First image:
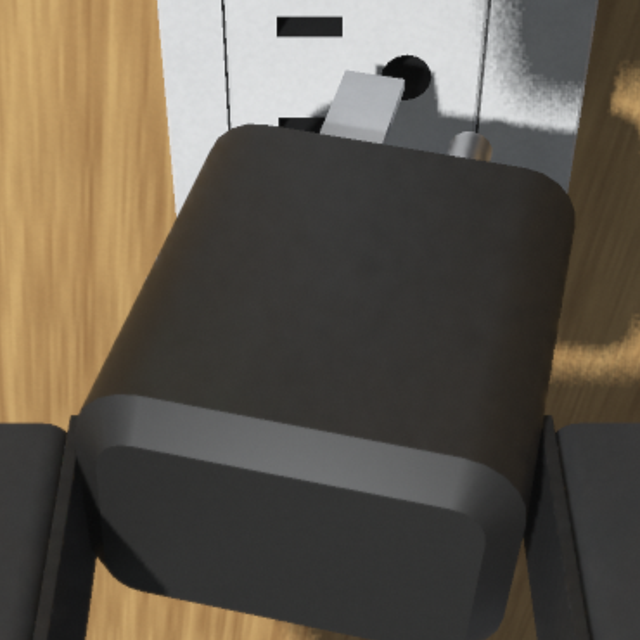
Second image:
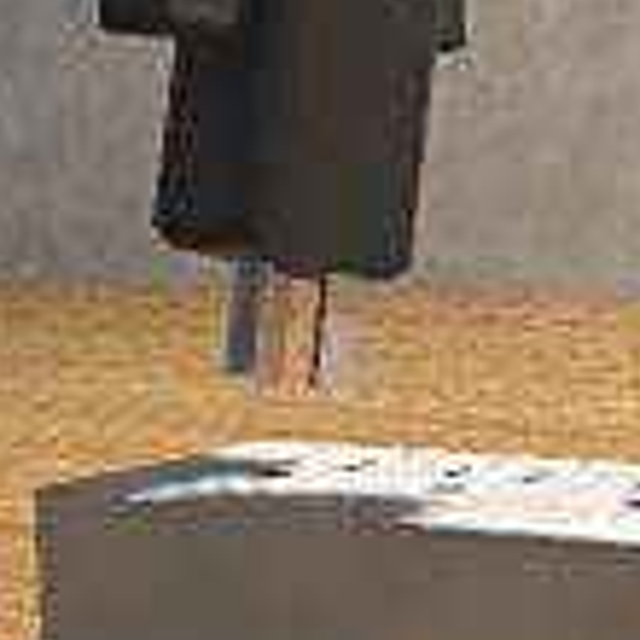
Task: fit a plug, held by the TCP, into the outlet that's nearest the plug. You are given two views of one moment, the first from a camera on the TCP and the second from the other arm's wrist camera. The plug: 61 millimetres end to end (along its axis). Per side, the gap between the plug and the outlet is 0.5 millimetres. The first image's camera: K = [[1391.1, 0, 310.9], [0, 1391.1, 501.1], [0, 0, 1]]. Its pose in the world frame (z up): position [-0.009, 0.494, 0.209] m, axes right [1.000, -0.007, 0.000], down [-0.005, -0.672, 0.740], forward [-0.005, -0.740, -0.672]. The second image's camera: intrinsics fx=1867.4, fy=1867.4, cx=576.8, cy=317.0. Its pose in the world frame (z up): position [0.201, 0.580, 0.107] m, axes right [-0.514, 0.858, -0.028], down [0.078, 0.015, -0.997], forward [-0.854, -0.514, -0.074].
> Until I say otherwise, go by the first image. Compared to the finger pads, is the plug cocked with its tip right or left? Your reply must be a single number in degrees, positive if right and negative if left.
13
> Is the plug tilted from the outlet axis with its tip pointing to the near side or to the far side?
far side
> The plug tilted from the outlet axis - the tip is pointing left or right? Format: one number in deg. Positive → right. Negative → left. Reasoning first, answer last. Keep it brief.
Tip at (417, 139)
50 mm back along its center line: (314, 459)
If it were straight, that would be at (447, 477)
The difference has a component of 131.1 px left
At about 11.96 px/mm, that's 131.1 / 11.96 = 11.0 mm
Its rear end leans asin(11.0 / 50) = 13° that way, so its tip points right
Answer: 13
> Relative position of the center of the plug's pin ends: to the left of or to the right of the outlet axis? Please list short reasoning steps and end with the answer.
Tip at (417, 139), outlet at (354, 77)
Gap along the axis ≈ 13.0 mm
Pushed straight in, it lands at (411, 75)
Its miss has a component of 56.7 px right
Scale that way ≈ 8.78 px/mm
Offset = 56.7 / 8.78 = 6.5 mm
Answer: right
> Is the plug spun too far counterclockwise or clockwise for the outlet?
Clockwise
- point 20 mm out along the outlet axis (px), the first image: (358, 180)
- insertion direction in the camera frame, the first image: [0.00, -0.74, 0.67]
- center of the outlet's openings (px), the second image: (300, 469)
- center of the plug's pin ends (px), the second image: (268, 383)
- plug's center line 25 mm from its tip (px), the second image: (290, 207)
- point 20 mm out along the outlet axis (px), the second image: (294, 329)
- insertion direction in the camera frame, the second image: [0.03, 1.00, 0.07]
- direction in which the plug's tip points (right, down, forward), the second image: [-0.10, 0.99, -0.11]
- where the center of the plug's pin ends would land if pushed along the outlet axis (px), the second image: (272, 476)
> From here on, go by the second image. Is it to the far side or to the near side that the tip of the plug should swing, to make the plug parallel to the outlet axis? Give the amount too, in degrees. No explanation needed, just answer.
9° to the far side
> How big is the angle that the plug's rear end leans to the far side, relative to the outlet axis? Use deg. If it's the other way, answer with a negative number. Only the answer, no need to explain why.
9
